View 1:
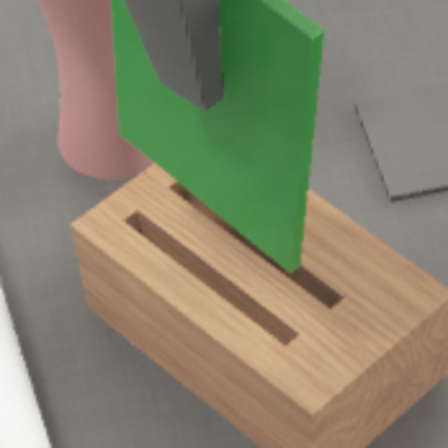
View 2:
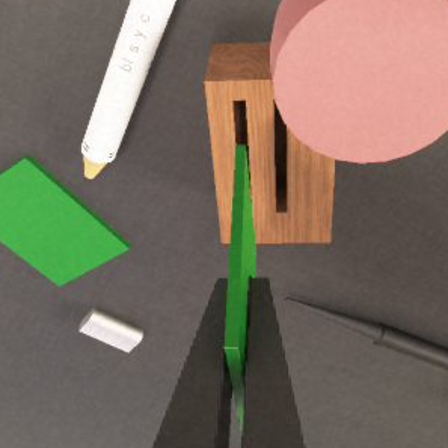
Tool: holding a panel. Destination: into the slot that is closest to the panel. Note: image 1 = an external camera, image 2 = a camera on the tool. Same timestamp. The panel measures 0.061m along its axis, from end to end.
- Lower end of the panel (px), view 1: x=208, y=199
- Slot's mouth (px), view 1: x=209, y=276
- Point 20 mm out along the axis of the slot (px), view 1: x=201, y=208
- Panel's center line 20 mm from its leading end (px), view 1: x=209, y=129
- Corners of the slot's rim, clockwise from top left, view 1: x=122, y=220, x=137, y=209, x=300, y=334, x=285, y=346
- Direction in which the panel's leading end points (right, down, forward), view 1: [-0.10, 0.46, 0.88]
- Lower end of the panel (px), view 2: x=246, y=200
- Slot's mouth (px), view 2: x=243, y=160
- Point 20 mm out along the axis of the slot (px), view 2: x=240, y=199
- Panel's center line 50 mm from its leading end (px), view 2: x=242, y=352
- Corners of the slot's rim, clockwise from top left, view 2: x=232, y=100, x=245, y=100, x=252, y=213, x=240, y=213
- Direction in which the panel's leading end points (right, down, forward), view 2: [0.03, -0.68, 0.74]
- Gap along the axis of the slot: 21 mm
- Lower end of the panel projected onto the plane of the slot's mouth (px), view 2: x=248, y=160
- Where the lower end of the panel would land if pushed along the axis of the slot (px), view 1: x=215, y=270

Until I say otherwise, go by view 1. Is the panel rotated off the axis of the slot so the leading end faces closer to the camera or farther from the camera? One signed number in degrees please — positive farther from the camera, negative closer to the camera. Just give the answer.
5

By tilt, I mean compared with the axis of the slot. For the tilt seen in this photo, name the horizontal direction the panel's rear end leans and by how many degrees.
Right, 4°

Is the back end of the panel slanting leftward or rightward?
It slants rightward.

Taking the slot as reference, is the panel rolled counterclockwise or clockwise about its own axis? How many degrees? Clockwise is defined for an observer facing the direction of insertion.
Counterclockwise, 1°

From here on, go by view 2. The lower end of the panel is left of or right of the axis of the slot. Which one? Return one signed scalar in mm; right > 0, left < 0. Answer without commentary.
2

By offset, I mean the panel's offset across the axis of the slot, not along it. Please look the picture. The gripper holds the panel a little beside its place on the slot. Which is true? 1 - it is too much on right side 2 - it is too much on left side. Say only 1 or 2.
1
